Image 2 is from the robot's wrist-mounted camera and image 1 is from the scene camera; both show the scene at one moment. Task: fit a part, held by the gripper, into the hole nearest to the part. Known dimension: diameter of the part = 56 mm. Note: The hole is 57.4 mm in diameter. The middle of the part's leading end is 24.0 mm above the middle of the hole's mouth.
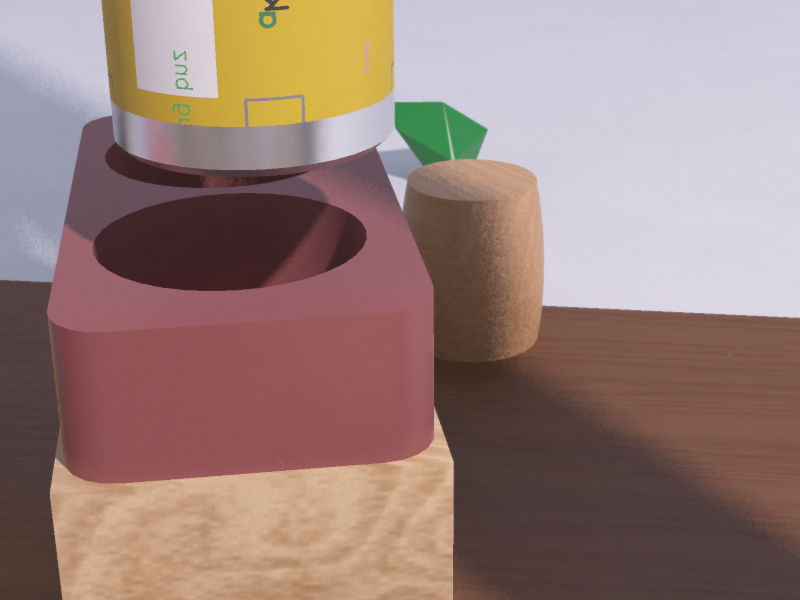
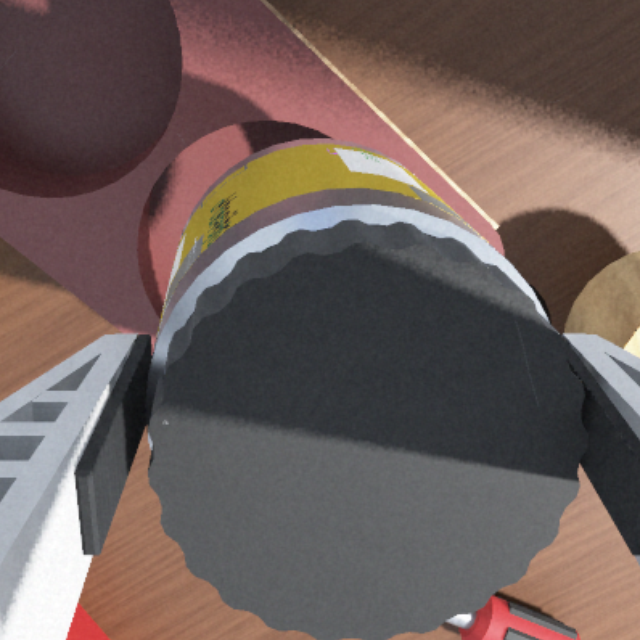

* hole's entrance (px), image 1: (230, 237)
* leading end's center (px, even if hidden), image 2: (316, 280)
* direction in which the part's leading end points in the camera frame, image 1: [0.01, 0.92, 0.40]
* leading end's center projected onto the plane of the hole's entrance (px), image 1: (261, 247)
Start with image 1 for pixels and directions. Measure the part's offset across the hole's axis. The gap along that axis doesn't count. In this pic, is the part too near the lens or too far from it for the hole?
Too near
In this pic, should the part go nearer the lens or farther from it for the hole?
Farther
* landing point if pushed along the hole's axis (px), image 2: (307, 252)
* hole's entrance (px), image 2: (267, 253)
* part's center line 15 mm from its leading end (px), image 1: (251, 62)
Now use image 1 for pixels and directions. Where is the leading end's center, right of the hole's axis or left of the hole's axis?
right
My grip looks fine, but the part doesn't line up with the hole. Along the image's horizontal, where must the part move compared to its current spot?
To the left of it.
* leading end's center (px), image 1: (255, 135)
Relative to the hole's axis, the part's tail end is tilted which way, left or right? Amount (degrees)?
0 degrees
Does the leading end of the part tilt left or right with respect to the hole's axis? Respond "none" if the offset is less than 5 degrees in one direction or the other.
none
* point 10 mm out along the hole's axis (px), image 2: (269, 264)
